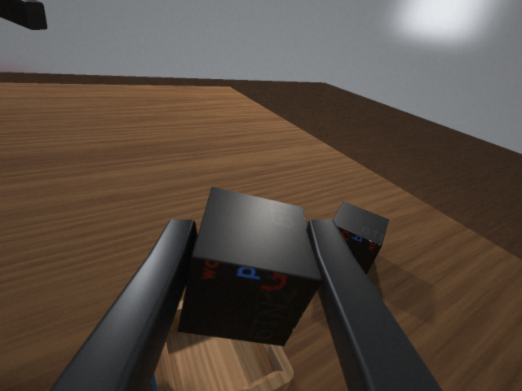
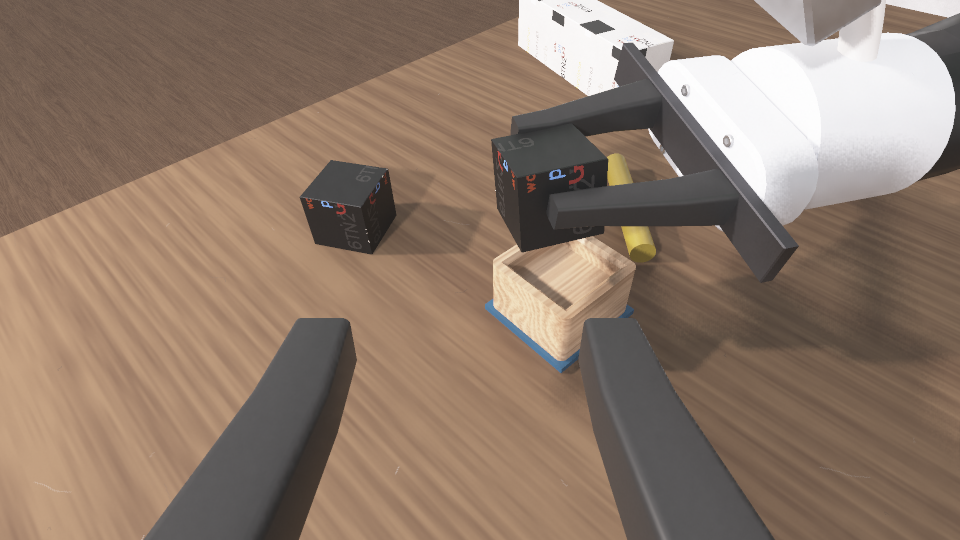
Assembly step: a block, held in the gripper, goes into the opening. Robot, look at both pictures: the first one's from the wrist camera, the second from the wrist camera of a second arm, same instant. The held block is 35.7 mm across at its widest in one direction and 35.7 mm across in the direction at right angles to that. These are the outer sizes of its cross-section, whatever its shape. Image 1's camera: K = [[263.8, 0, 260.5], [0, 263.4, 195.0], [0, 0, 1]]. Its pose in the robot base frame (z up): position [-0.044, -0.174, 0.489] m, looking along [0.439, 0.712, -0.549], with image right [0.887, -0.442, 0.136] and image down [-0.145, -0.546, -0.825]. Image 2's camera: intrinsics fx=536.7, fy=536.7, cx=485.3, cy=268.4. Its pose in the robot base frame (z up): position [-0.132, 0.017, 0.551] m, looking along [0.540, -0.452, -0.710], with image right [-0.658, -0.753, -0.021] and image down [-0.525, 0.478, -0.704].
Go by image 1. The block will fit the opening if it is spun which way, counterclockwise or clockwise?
counterclockwise
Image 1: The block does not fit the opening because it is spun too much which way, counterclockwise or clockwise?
clockwise
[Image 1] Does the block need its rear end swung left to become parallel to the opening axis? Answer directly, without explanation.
Yes
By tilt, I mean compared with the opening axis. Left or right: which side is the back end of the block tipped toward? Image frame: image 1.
Right
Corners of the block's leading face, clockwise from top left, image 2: [497, 209], [571, 193], [604, 234], [521, 253]
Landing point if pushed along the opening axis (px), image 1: [231, 326]
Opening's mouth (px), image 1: [216, 342]
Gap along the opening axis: 23 mm
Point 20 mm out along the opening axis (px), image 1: [218, 314]
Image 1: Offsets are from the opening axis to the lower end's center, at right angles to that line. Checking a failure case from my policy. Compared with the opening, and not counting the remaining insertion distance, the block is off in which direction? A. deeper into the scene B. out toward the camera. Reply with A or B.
A
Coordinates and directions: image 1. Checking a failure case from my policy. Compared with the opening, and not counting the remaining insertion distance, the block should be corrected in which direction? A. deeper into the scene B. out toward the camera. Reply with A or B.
B
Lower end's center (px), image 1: [235, 294]
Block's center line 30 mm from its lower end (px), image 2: [546, 157]
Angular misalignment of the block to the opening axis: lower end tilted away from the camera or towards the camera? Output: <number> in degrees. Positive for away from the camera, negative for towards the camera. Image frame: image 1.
-1.9
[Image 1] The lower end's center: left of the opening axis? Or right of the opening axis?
Right
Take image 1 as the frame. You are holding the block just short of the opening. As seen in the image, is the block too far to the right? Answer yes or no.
Yes
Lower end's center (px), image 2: [548, 221]
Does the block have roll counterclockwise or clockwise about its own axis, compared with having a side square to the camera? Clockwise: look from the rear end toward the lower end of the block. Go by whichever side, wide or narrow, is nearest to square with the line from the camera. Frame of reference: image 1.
Counterclockwise
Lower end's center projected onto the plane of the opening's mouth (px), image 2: [545, 259]
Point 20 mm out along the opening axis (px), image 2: [567, 230]
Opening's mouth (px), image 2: [563, 263]
